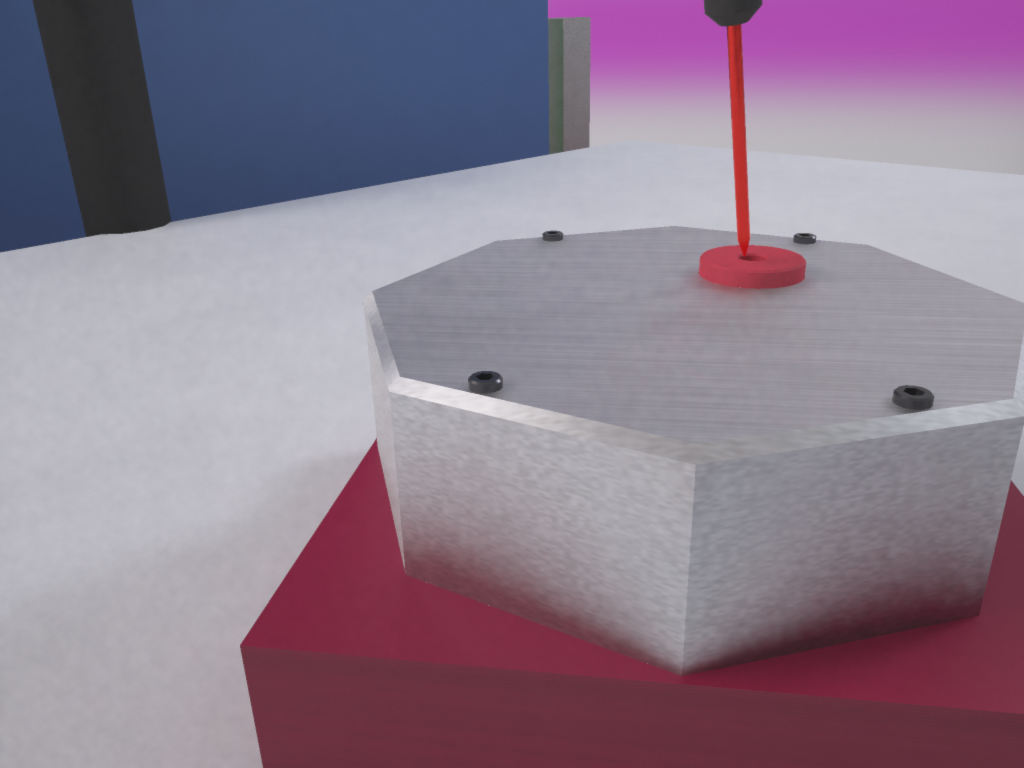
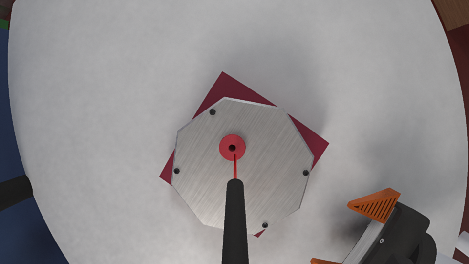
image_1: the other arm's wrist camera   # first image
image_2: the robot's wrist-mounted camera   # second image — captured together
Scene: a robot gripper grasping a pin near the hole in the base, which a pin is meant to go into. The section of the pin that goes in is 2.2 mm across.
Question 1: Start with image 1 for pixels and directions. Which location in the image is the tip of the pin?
(744, 256)

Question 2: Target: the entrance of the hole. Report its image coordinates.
(752, 256)

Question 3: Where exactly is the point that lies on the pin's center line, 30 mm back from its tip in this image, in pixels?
(736, 79)

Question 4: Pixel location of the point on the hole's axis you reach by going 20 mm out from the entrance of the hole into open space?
(762, 141)

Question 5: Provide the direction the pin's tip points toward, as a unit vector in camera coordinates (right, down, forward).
[0.18, 0.84, 0.51]

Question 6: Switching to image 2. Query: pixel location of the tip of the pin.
(235, 153)

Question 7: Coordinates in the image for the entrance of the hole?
(232, 148)

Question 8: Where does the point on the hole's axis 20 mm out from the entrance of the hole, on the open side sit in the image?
(229, 154)

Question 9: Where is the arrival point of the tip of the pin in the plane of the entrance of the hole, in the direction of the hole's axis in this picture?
(235, 153)

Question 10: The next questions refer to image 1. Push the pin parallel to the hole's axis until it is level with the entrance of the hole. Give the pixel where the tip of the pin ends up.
(744, 262)

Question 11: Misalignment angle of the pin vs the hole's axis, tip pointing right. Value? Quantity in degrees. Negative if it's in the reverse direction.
7

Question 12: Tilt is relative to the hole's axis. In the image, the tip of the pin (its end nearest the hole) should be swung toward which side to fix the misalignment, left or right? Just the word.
left

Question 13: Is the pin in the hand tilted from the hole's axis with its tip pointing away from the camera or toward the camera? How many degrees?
Away, 10 degrees

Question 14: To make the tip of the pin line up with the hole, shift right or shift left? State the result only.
Right

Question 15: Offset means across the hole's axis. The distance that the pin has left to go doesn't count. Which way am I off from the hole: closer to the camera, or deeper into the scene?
Closer to the camera.
